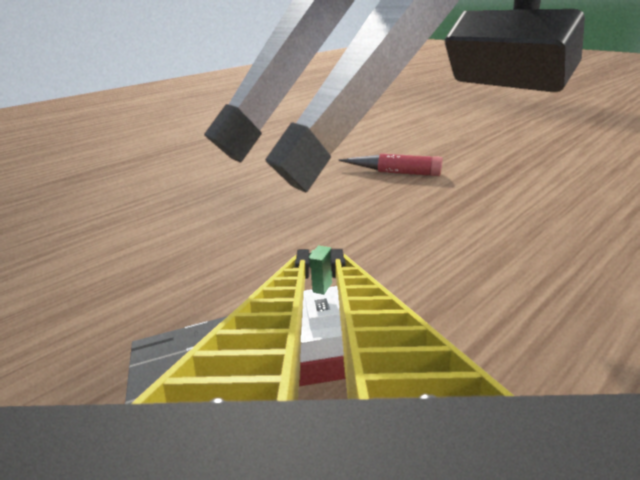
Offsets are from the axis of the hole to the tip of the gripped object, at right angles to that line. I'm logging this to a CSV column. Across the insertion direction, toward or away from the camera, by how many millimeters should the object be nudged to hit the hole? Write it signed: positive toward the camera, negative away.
4
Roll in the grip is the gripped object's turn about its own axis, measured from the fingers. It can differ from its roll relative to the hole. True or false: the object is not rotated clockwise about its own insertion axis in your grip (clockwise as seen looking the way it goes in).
False
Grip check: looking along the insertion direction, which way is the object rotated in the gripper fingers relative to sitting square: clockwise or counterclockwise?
Clockwise
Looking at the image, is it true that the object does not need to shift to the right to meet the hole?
Yes
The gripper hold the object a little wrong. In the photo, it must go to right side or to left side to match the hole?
Left side
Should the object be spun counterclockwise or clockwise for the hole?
Counterclockwise
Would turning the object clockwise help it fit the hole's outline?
No.
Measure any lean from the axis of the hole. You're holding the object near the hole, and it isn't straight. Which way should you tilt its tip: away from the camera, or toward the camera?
toward
